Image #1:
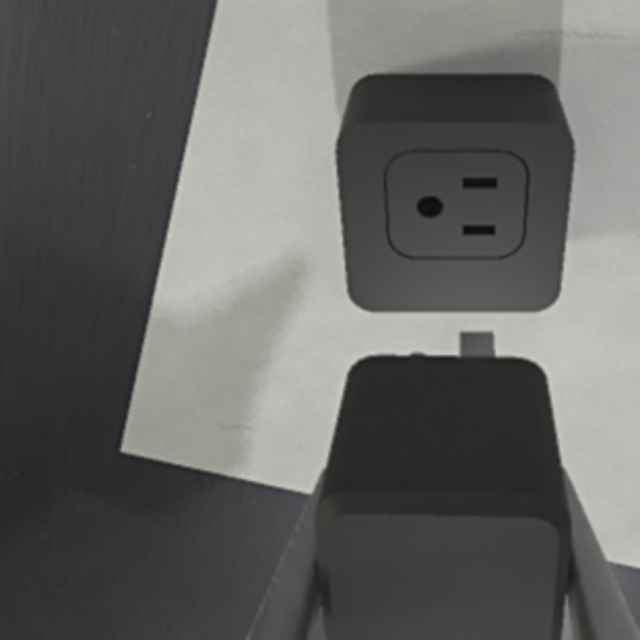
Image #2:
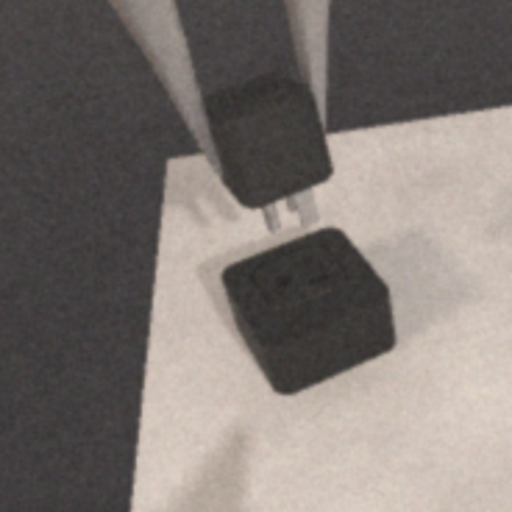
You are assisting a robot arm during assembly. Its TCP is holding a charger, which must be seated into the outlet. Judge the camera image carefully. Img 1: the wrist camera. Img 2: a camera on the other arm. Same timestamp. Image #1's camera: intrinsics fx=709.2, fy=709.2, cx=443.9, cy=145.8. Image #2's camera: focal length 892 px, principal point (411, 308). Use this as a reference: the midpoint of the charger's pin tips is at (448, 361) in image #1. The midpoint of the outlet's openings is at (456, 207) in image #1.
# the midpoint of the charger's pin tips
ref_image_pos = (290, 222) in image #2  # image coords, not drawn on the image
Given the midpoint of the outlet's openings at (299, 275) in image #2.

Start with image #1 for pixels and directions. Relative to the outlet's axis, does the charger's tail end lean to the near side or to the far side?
near side

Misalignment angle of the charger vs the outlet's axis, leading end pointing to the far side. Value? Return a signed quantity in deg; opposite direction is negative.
+8

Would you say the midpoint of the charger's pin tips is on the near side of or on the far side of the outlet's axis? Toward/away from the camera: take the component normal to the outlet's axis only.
far side

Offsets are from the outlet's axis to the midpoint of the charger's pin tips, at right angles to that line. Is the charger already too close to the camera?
No

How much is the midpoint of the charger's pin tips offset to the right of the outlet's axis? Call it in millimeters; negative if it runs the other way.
-2

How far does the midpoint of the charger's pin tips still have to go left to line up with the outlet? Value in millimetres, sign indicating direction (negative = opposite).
-2

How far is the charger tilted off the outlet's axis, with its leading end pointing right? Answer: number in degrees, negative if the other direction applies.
+1

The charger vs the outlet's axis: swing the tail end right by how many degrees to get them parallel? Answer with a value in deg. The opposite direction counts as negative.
+1
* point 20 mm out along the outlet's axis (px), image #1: (457, 264)
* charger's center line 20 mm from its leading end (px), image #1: (446, 440)
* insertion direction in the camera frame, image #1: [0.00, -0.49, 0.87]
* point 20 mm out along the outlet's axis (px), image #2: (289, 233)
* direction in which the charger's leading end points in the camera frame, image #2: [0.18, 0.79, 0.59]
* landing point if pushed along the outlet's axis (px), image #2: (307, 295)
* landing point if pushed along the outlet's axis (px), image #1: (448, 251)
